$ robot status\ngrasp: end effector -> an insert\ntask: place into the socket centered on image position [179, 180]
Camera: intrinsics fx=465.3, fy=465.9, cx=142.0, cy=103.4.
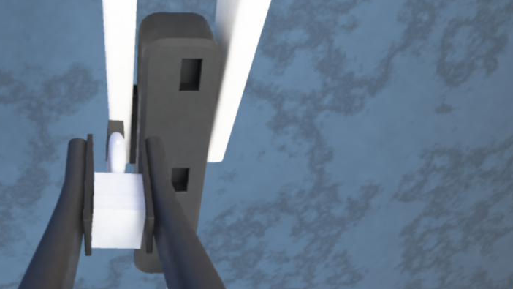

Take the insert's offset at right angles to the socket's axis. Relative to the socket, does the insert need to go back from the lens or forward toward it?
Back from the lens, 25.6 mm.

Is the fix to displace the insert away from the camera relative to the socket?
Yes

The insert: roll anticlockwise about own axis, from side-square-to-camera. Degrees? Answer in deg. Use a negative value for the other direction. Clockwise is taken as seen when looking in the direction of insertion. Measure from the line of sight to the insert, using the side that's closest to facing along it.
-6.1

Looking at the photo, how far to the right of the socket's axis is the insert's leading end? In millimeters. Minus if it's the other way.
-19.8

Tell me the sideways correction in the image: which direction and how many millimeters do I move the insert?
Right, 19.8 mm
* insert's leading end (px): (114, 132)
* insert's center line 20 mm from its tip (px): (116, 173)
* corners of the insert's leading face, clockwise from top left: (108, 119), (123, 120), (120, 144), (106, 143)
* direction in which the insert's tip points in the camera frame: [-0.07, -0.54, 0.84]
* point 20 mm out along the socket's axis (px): (188, 223)
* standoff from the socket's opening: 1.3 mm
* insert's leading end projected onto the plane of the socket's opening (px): (114, 129)
